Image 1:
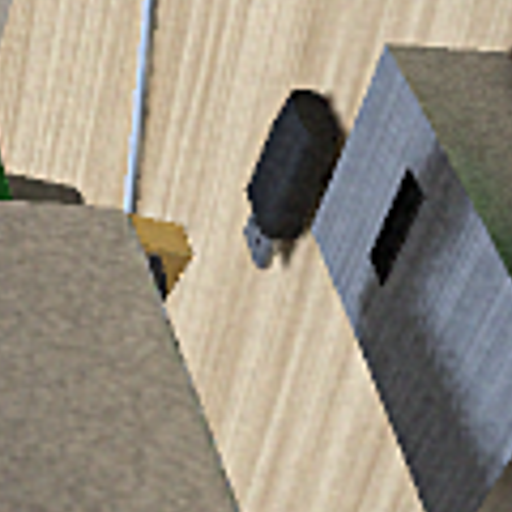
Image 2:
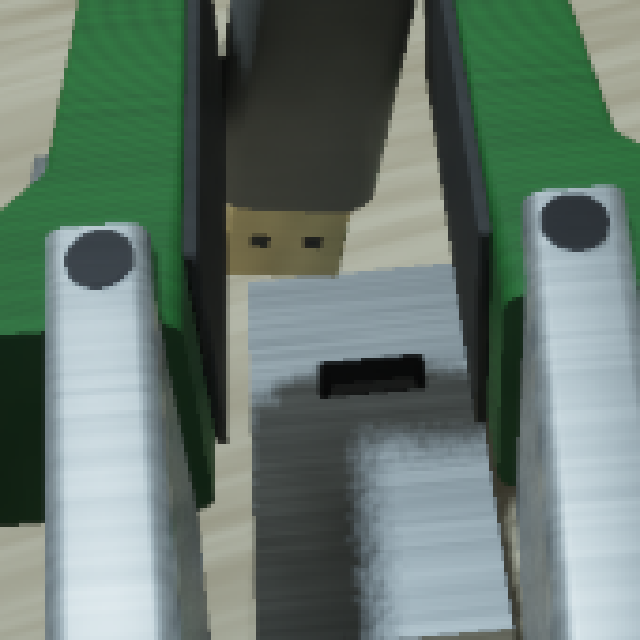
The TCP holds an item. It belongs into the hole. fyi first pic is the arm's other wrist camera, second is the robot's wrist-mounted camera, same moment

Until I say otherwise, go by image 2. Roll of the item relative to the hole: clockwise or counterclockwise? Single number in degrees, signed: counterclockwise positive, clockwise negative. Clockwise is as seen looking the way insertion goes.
0
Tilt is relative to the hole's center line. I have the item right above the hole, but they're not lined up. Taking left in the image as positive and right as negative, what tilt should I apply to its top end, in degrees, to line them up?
12°
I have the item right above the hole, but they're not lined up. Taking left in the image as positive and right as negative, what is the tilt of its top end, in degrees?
-12°
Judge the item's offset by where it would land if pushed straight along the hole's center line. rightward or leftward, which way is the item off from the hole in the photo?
leftward
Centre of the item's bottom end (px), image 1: [162, 283]
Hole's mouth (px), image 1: [395, 227]
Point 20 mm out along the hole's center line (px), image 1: [209, 223]
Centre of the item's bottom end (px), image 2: [279, 260]
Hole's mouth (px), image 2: [371, 375]
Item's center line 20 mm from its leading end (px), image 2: [301, 129]
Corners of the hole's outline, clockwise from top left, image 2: [317, 362], [423, 352], [427, 388], [319, 399]
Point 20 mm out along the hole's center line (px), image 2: [360, 268]
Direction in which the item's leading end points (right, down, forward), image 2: [-0.13, 0.75, 0.65]
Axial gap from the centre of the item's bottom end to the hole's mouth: 23 mm
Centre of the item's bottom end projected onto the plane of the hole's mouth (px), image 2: [299, 381]
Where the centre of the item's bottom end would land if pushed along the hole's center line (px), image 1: [367, 285]
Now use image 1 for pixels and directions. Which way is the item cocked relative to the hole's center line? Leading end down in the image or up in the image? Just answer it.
Down
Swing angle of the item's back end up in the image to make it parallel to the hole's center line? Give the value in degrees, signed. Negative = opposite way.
-9
